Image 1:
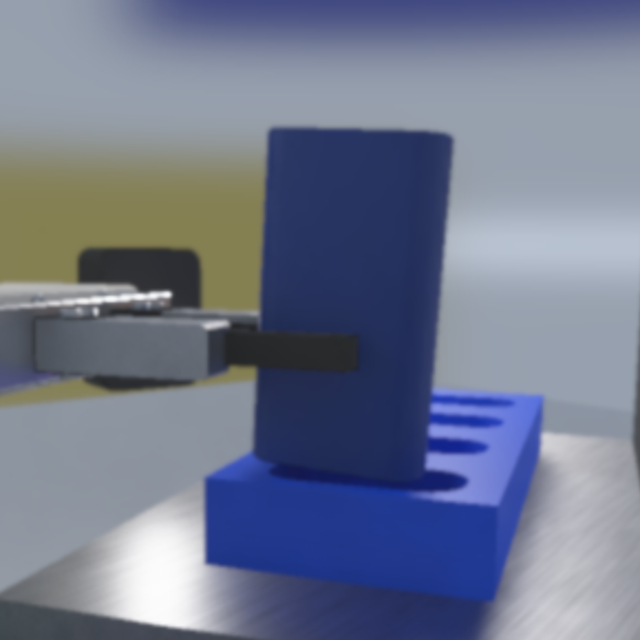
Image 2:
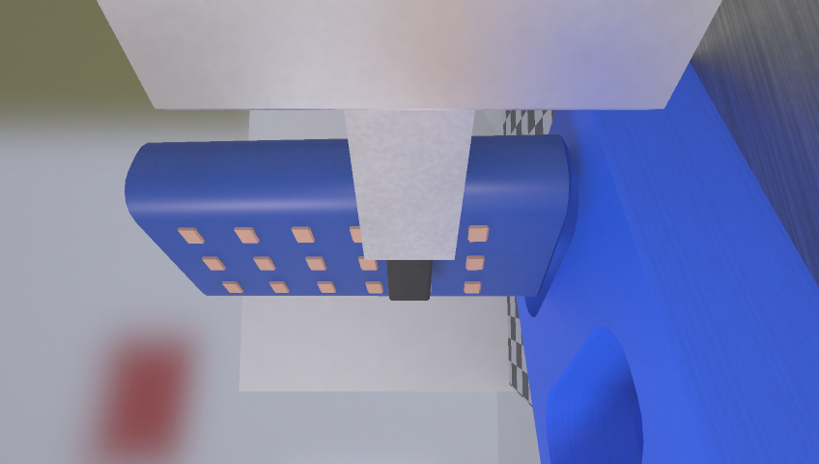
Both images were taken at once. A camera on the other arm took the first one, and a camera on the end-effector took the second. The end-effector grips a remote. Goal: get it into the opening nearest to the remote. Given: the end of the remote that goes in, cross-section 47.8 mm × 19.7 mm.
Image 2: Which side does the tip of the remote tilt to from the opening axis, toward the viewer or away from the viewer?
toward
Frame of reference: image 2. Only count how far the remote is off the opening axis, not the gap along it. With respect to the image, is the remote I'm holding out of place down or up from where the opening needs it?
up
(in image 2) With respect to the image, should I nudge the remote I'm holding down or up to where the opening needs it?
down
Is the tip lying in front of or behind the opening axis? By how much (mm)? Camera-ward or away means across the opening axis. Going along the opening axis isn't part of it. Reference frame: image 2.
8.8 mm in front
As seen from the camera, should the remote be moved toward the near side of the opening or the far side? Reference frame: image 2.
far
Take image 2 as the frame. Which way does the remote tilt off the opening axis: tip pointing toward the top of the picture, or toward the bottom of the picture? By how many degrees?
0 degrees
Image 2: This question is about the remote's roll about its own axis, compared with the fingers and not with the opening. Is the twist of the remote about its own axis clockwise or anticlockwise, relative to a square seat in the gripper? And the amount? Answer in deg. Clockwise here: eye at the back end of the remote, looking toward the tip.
3 degrees clockwise
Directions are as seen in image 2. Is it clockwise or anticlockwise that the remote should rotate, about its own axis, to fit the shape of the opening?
anticlockwise
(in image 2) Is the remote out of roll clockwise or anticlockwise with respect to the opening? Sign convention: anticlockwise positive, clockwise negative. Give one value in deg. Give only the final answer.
-3
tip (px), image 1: (337, 463)
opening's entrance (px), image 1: (367, 474)
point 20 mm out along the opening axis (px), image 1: (368, 400)
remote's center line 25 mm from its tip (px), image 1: (343, 373)
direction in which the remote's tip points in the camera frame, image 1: [-0.06, 0.98, 0.18]
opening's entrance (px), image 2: (543, 237)
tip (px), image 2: (547, 224)
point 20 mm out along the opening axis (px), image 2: (463, 237)
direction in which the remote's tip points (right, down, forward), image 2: [1.00, -0.01, -0.07]
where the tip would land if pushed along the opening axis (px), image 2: (554, 224)
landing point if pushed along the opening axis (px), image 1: (337, 469)
